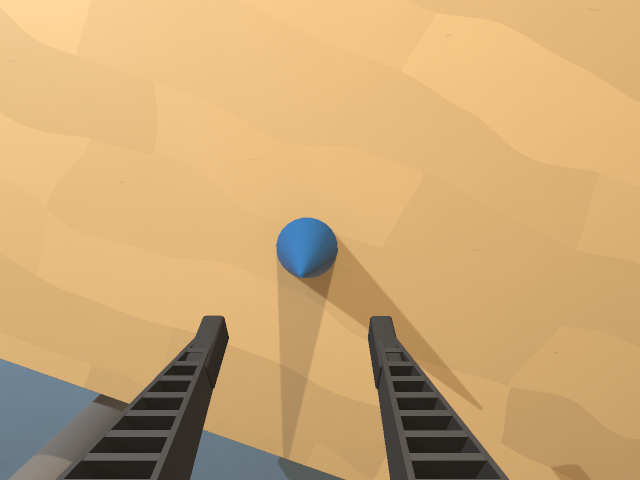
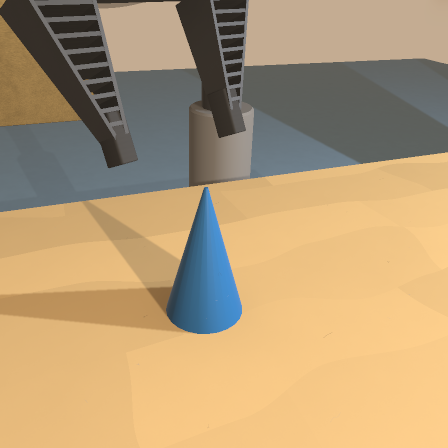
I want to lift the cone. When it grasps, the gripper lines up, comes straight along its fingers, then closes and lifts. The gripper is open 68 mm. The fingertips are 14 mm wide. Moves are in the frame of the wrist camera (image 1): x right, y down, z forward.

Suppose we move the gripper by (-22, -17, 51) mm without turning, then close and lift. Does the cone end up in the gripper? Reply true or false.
false

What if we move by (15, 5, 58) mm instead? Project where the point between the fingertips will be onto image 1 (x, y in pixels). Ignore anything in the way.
(327, 310)

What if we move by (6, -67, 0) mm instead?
(309, 187)

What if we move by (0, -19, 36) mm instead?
(302, 279)

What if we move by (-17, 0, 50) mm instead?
(276, 305)
